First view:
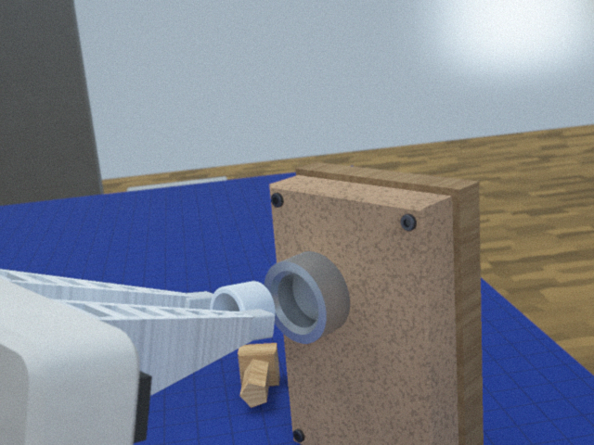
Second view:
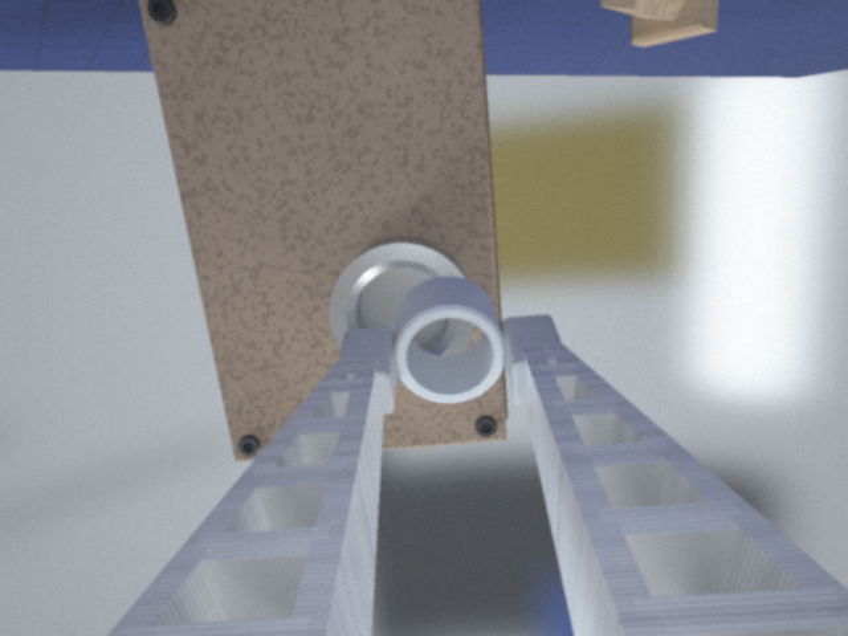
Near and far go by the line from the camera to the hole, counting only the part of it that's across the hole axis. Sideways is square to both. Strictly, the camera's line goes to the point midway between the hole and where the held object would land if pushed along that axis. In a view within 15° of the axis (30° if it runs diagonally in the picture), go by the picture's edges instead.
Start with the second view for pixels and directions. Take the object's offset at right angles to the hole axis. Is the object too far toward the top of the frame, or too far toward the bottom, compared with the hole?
Too far toward the top

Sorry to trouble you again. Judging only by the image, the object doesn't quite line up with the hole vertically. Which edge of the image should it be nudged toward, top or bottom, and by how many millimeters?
Bottom, 1.6 mm

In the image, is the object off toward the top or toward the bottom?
Top

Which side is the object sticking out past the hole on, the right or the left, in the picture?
right

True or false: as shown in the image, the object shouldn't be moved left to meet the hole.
False

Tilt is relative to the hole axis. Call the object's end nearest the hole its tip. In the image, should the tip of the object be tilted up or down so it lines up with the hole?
down

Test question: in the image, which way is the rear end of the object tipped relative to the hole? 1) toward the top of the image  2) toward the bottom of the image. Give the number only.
2

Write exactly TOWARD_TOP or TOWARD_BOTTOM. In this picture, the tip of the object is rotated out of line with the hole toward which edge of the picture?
TOWARD_TOP
